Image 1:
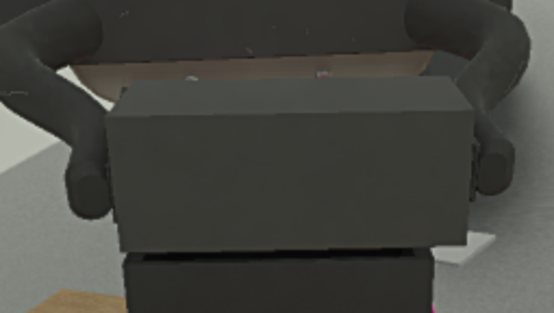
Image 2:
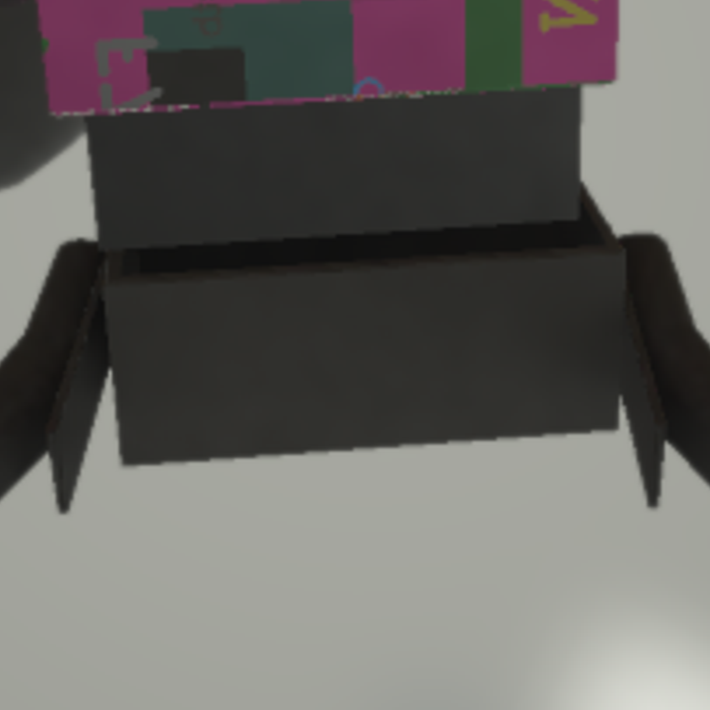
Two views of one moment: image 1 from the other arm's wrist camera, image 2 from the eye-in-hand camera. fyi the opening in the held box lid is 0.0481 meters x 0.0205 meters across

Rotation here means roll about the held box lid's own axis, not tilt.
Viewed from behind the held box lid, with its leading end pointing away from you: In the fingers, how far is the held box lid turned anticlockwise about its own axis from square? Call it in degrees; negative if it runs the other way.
-6

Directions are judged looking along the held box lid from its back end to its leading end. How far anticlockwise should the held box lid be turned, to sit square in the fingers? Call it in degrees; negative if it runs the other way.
6
